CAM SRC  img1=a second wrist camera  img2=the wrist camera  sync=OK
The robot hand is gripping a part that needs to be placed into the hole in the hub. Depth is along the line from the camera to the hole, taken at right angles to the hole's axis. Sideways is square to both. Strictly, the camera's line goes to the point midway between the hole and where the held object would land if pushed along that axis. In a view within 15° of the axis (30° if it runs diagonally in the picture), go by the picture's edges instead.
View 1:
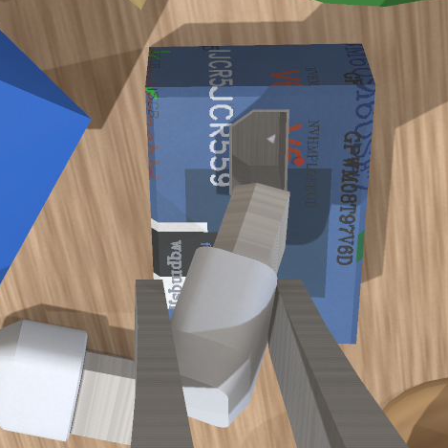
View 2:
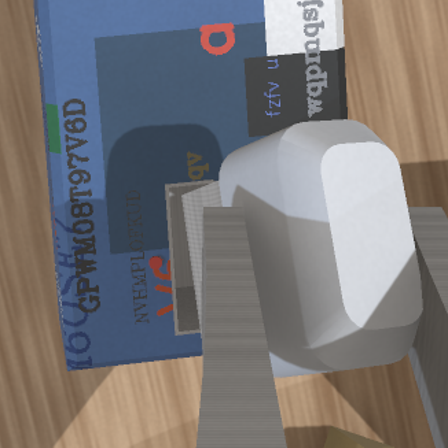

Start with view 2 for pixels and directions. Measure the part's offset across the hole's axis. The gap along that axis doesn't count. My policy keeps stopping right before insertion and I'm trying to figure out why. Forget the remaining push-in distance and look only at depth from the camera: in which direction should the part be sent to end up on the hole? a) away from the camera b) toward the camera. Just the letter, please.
a
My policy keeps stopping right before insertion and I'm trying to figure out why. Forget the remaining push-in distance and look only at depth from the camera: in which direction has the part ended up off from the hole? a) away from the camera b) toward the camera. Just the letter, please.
b
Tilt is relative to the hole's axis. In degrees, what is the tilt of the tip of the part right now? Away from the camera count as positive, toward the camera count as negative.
+20°
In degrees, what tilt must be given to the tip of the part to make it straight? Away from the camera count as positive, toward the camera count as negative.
-20°
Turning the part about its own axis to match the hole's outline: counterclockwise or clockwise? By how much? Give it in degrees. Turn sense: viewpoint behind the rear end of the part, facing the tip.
4° counterclockwise
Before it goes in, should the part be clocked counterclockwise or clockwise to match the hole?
counterclockwise
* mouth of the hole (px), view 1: (258, 160)
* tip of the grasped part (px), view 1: (261, 212)
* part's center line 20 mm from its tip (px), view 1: (230, 303)
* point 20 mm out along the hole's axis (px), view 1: (264, 216)
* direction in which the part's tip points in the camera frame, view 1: [0.38, -0.78, 0.50]
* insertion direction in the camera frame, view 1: [0.11, -0.46, 0.88]
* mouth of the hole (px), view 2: (208, 256)
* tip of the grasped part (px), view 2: (225, 273)
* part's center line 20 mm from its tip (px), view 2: (293, 254)
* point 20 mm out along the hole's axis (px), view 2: (233, 310)
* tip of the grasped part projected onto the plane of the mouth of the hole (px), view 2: (208, 237)
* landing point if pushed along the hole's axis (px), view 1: (257, 173)
